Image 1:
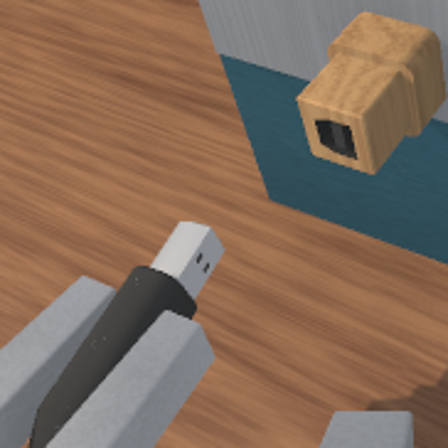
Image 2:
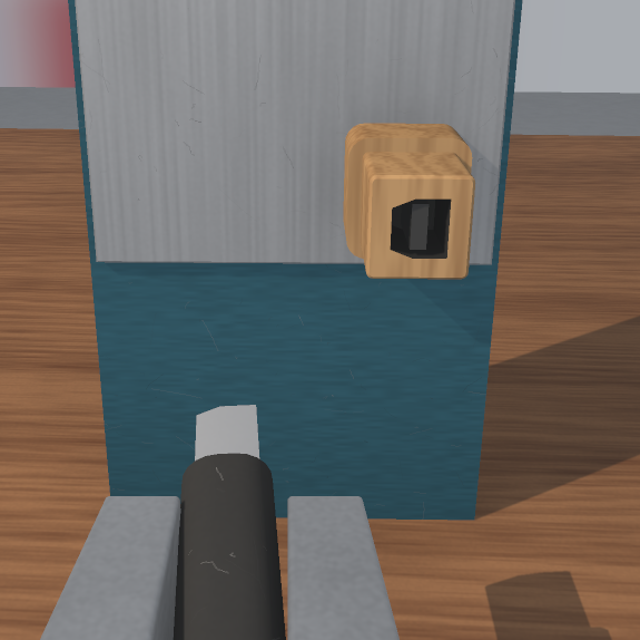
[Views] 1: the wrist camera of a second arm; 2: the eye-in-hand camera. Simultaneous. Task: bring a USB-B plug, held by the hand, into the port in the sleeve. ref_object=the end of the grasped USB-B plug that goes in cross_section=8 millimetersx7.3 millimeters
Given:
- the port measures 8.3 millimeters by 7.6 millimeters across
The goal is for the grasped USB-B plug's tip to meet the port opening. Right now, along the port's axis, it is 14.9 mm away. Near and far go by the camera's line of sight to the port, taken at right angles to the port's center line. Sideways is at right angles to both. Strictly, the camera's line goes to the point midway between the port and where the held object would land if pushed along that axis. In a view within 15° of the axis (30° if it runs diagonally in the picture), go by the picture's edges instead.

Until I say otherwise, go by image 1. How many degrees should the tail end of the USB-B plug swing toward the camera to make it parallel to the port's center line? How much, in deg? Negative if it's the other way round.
2
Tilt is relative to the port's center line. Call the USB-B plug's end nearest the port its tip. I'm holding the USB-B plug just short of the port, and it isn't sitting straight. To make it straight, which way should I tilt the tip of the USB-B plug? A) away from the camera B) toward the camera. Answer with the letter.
A
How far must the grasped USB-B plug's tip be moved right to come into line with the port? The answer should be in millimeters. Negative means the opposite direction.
6.8
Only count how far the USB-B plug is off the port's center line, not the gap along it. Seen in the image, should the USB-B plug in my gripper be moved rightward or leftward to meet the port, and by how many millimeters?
Rightward, 6.8 mm
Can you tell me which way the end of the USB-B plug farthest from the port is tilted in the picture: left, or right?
Right
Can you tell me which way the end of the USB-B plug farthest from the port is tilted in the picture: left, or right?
Right
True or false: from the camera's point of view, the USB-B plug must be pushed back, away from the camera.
False
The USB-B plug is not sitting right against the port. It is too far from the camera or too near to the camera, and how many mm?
Too far from the camera, by 32.0 mm.
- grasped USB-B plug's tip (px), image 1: [202, 233]
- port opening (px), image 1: [335, 137]
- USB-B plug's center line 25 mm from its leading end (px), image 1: [126, 350]
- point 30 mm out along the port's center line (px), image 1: [228, 265]
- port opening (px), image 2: [420, 229]
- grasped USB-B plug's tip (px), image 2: [227, 430]
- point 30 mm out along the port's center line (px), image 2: [461, 329]
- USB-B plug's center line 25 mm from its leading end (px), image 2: [229, 598]
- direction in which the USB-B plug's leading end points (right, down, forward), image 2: [-0.07, -0.45, 0.89]
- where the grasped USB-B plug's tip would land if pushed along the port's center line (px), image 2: [236, 371]
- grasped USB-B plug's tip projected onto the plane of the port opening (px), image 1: [250, 179]
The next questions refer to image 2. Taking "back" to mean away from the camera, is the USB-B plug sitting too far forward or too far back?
too far back
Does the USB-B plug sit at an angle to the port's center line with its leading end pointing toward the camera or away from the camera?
toward
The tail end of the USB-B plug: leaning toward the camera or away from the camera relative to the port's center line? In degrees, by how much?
away, 7 degrees
